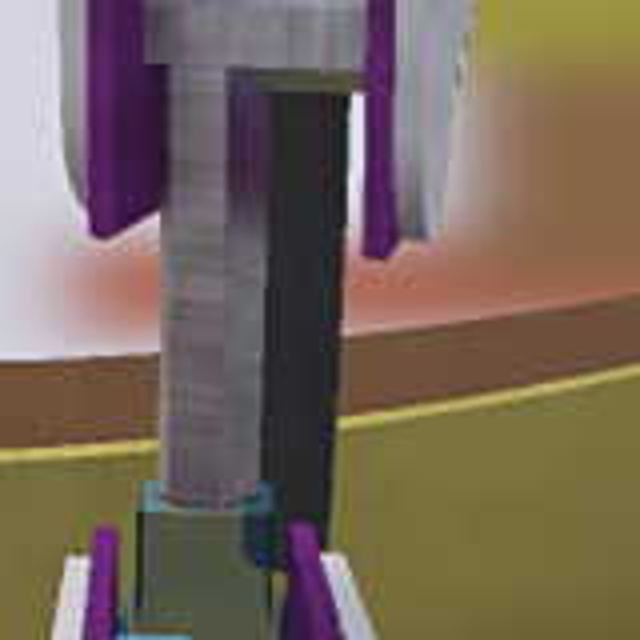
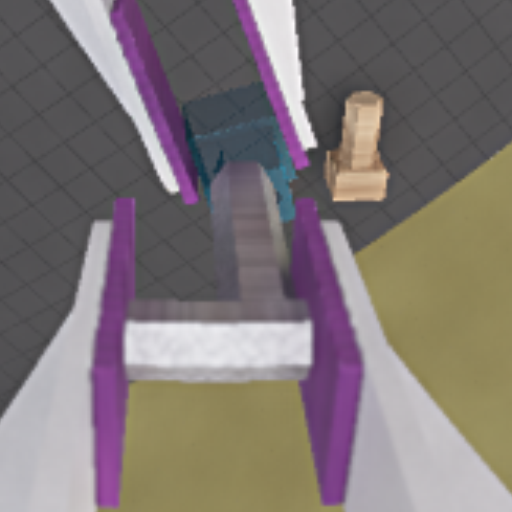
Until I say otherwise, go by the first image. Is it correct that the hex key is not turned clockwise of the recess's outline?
No

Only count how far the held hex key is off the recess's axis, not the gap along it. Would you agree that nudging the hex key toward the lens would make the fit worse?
Yes

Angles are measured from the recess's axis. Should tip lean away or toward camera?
toward

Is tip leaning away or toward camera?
away

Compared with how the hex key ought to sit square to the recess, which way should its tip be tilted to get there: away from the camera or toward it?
Toward it
